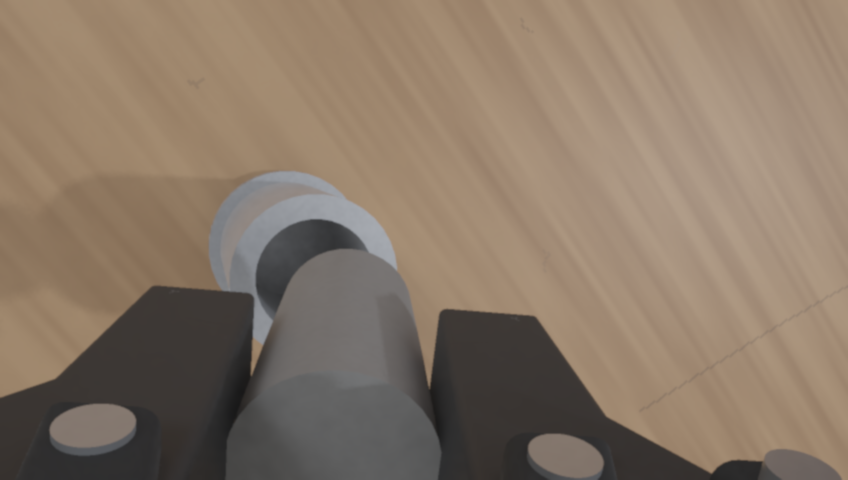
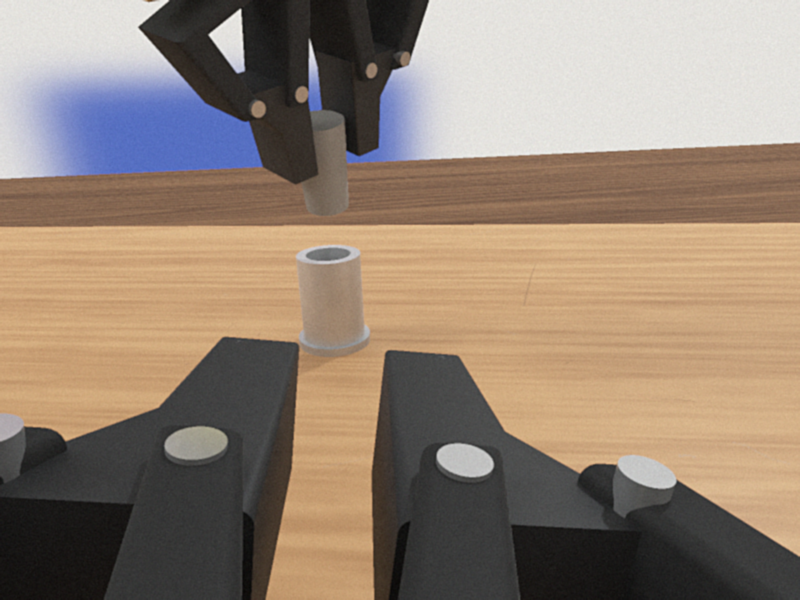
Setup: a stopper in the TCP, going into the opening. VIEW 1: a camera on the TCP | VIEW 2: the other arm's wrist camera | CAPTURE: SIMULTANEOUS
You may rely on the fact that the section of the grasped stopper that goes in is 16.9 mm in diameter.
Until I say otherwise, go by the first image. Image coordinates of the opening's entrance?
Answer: [315, 278]
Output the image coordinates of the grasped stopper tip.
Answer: [347, 308]
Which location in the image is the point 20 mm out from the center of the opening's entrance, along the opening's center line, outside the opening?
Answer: [341, 306]
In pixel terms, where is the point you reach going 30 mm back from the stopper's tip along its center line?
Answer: [335, 452]
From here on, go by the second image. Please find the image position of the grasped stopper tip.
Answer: [327, 205]
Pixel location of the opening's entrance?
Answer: [328, 254]
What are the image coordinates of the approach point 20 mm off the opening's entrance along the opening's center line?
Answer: [324, 201]
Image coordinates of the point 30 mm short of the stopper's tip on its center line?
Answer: [318, 126]
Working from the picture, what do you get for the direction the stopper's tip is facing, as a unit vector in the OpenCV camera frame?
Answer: [0.03, 0.77, 0.63]
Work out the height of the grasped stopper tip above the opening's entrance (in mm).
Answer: 19 mm
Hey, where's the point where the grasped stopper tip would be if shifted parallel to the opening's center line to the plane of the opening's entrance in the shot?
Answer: [331, 253]
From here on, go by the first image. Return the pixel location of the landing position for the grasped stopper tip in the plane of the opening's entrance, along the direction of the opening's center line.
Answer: [322, 282]
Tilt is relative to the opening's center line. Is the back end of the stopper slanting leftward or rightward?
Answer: It slants leftward.
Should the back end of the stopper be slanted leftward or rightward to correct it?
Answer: It should be slanted rightward.
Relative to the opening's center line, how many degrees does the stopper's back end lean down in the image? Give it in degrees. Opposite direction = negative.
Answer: 12
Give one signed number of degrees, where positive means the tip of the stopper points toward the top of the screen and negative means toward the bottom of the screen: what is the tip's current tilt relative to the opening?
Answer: 12
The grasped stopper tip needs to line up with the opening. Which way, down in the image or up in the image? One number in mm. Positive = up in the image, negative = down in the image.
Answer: 1
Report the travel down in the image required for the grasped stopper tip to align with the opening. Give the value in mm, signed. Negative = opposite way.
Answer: -1
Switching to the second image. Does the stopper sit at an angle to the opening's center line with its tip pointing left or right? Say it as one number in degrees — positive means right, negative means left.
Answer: 2
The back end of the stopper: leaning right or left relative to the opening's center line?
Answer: Left
